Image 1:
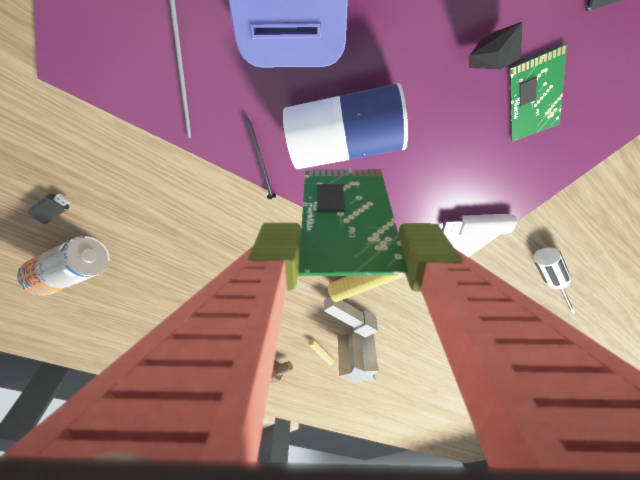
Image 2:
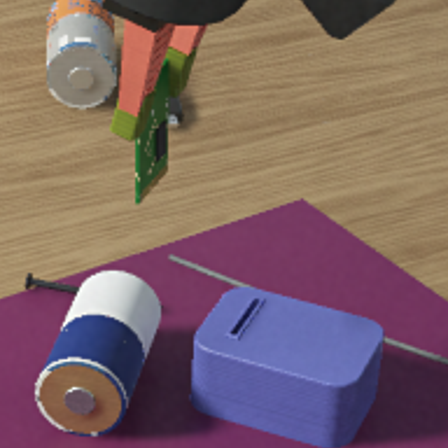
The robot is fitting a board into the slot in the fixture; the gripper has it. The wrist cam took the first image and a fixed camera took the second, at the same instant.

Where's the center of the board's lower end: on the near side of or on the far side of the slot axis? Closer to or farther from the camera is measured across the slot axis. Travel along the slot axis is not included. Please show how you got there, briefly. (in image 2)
Tip at [151, 187], slot at [245, 316]
Gap along the axis ≈ 58.1 mm
Pushed straight in, it lands at [145, 325]
Its miss has a component of 15.8 px to the near side
Scale that way ≈ 1.53 px/mm
Offset = 15.8 / 1.53 = 10.3 mm
Answer: near side

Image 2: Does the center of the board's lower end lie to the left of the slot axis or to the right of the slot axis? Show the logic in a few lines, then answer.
Tip at [151, 187], slot at [245, 316]
Gap along the axis ≈ 58.1 mm
Pushed straight in, it lands at [145, 325]
Its miss has a component of 99.5 px left
Scale that way ≈ 2.73 px/mm
Offset = 99.5 / 2.73 = 36.4 mm
Answer: left
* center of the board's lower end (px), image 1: [342, 171]
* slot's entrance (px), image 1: [285, 31]
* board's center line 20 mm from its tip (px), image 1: [346, 209]
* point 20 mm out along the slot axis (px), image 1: [280, 40]
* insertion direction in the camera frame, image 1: [0.01, -0.69, 0.73]
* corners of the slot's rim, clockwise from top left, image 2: [254, 298], [260, 299], [236, 335], [229, 333]
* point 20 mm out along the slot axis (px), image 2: [249, 271]
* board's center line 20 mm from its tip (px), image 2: [152, 136]
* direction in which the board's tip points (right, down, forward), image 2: [-0.04, 0.83, 0.56]
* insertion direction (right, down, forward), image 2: [-0.08, 0.82, 0.56]
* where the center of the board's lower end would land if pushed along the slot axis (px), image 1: [337, 108]

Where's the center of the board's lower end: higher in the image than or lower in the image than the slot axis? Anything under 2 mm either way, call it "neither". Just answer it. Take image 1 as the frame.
lower
